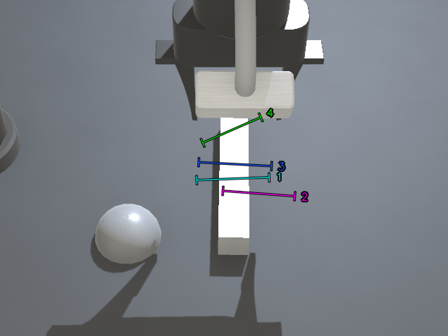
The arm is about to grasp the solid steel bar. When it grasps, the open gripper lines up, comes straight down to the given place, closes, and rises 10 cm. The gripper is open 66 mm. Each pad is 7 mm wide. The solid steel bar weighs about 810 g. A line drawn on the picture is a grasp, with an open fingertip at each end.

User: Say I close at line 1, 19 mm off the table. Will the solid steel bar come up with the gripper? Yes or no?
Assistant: Yes
